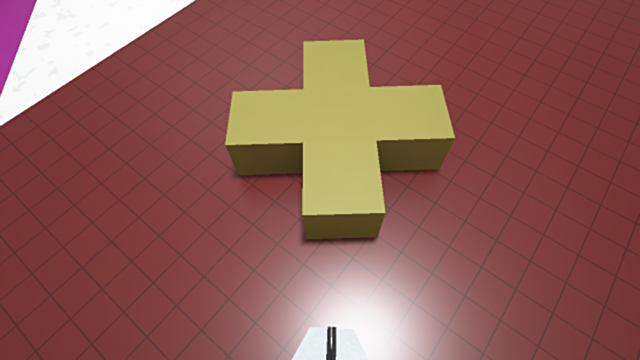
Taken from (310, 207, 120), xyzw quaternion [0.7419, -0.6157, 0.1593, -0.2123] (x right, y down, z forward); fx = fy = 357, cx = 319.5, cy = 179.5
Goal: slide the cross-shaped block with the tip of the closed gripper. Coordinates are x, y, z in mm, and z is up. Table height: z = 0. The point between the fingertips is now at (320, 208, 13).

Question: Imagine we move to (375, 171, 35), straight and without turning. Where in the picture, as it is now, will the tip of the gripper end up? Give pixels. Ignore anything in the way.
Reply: (494, 155)

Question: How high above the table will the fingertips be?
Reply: 35 mm

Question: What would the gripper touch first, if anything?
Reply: Nothing
